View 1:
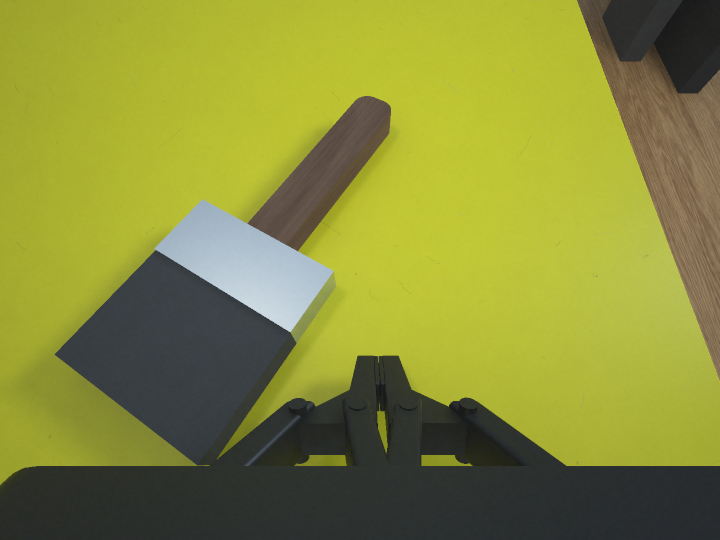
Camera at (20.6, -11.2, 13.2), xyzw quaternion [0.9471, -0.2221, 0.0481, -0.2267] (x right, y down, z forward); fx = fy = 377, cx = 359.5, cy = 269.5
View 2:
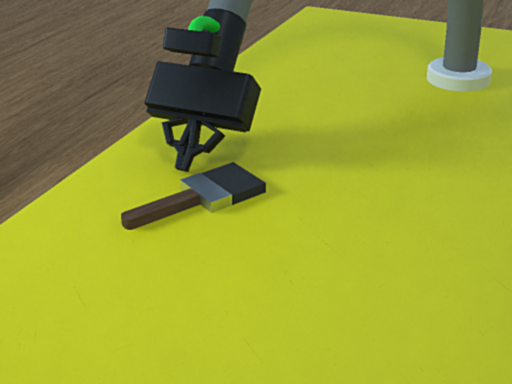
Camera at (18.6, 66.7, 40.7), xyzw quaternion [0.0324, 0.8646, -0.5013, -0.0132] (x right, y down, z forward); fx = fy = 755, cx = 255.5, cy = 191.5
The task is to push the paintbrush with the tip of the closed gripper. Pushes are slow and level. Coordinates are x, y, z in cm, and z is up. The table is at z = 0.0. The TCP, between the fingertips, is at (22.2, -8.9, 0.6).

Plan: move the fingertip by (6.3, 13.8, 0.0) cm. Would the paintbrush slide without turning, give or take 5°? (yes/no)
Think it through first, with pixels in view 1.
The push goes from (377, 368) to (363, 68).
In view 1, it goes mostly up.
The center of mass is at (252, 262).
The push's line passes right of the center of mass.
Pushing up, right of the center of mass, turns it counterclockwise.
Answer: no
